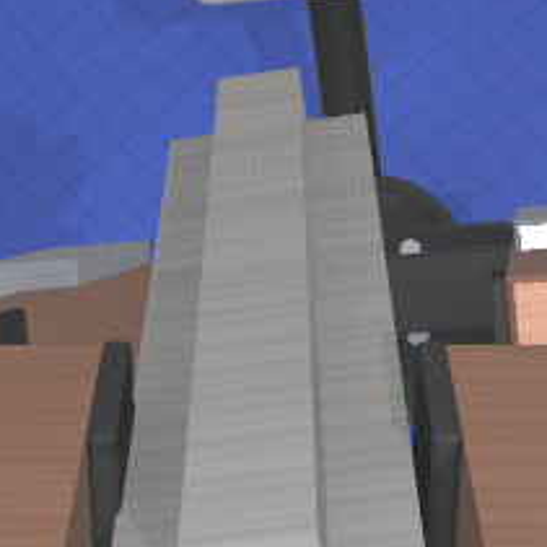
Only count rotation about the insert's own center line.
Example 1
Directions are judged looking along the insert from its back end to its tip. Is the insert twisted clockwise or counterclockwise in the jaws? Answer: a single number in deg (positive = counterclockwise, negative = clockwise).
+9

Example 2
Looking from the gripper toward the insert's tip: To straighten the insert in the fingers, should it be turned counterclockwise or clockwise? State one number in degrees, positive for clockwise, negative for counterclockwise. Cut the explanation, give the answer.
+9

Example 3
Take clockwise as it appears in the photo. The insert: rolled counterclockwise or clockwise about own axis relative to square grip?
Counterclockwise

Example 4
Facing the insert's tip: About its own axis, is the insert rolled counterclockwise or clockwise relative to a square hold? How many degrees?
Clockwise, 9°
